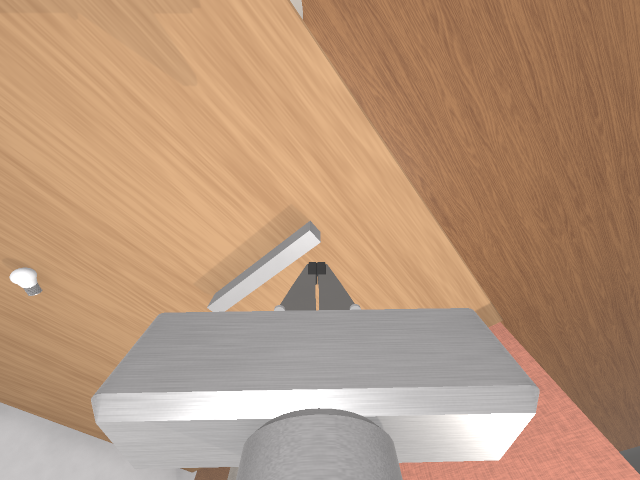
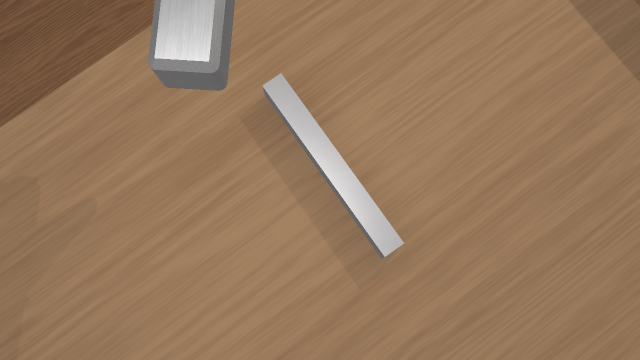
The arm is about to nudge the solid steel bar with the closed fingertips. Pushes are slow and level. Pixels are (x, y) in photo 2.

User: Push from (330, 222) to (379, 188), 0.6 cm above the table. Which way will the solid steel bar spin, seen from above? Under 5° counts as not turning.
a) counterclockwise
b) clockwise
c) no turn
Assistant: a
